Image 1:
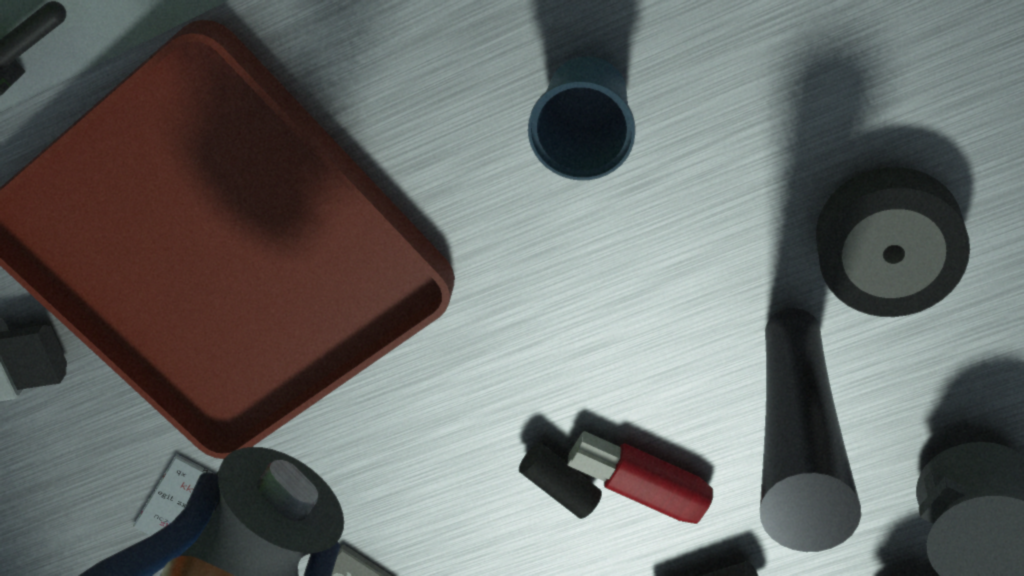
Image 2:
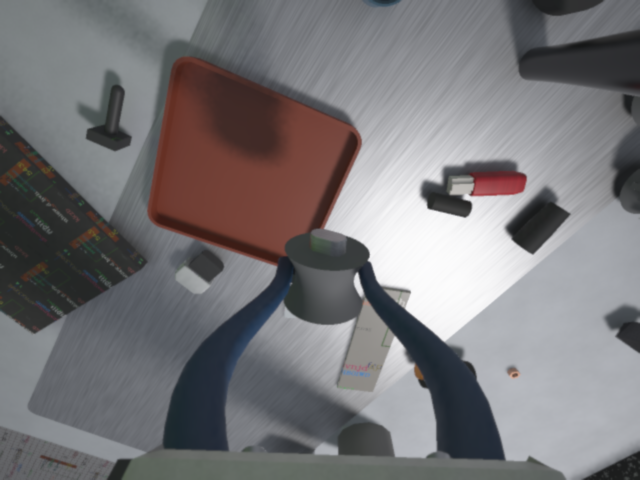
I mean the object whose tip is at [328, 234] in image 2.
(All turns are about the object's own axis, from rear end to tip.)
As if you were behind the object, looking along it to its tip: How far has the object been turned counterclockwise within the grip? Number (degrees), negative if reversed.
27.8

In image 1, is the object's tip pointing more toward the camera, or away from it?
toward
